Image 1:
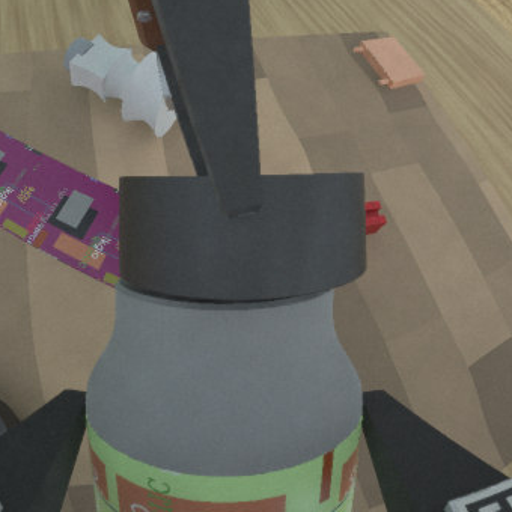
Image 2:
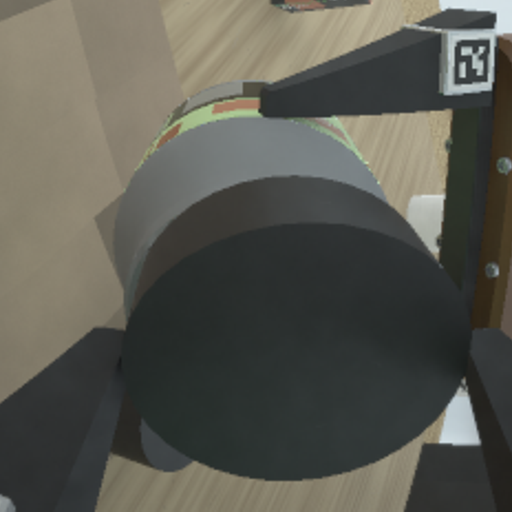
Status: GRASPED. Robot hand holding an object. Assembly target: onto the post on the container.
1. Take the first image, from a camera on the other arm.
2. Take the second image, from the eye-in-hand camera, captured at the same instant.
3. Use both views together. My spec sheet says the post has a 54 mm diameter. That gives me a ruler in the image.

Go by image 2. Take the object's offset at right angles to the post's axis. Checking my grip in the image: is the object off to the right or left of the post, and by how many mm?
Right, 6.1 mm
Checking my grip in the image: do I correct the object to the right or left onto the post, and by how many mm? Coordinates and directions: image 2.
Left, 6.1 mm
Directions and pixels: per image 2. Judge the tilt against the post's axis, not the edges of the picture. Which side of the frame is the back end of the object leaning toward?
Right
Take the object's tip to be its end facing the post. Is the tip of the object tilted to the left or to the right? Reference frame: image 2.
The tip is tilted to the left.
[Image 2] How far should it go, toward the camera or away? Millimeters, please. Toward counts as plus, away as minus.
-3.8 mm
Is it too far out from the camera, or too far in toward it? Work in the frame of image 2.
Too far in toward the camera, 3.8 mm.
